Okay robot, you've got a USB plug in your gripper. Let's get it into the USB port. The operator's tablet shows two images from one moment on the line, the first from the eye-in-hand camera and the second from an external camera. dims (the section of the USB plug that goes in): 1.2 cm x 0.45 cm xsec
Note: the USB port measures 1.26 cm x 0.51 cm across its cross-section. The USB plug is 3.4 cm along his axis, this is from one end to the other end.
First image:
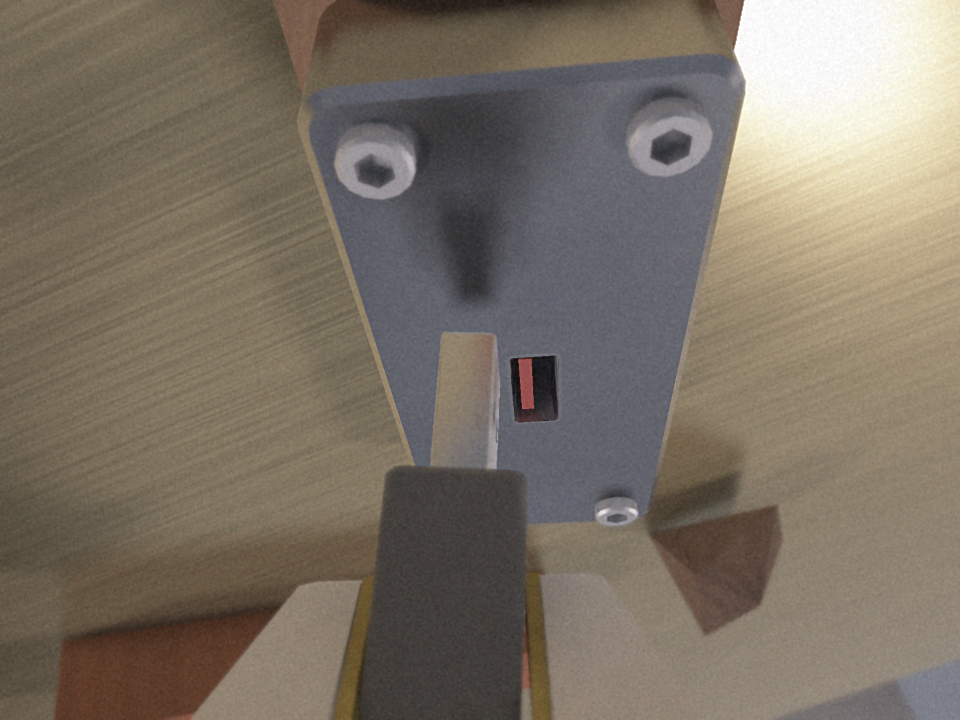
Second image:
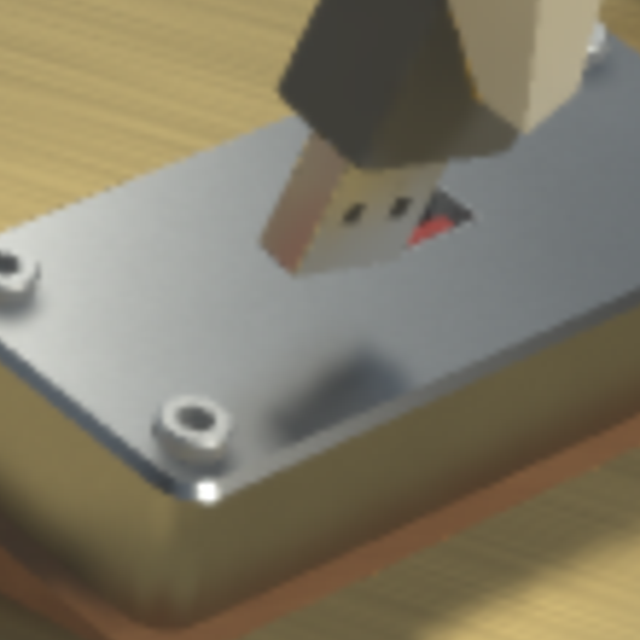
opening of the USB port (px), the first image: x=535, y=390
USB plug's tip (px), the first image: x=473, y=360
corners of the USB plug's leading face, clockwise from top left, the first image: x=441, y=330, x=496, y=331, x=500, y=385, x=453, y=384
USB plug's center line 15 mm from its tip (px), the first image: x=462, y=530
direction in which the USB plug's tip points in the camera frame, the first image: [0.06, -0.92, 0.40]
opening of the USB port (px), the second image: x=399, y=224
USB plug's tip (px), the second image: x=327, y=253
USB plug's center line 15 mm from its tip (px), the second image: x=407, y=91
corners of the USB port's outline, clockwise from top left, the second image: x=319, y=232, x=433, y=183, x=478, y=217, x=365, y=266
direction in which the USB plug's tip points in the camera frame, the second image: [-0.38, 0.80, 0.47]
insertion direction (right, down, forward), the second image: [-0.16, 0.80, 0.58]
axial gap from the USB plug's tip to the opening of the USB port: 6 mm
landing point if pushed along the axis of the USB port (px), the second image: x=311, y=321
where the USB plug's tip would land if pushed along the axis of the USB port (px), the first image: x=472, y=305

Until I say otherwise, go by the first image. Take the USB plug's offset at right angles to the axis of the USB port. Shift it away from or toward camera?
Away

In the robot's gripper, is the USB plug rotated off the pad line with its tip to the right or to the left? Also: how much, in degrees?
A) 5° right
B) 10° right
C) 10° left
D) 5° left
A

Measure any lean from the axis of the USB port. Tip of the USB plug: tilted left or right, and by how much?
Right by 5°

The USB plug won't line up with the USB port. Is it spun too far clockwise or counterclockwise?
It's spun 2° too far clockwise.

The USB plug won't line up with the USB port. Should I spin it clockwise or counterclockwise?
Spin it 2° counterclockwise.

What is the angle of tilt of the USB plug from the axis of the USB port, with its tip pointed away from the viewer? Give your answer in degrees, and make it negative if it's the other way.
-13

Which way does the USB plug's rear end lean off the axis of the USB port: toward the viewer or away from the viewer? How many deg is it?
13° away

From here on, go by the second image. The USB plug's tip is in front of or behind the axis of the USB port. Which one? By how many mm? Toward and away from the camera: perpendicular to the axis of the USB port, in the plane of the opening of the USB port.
15 mm in front

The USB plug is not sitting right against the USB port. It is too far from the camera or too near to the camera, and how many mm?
Too near to the camera, by 15 mm.
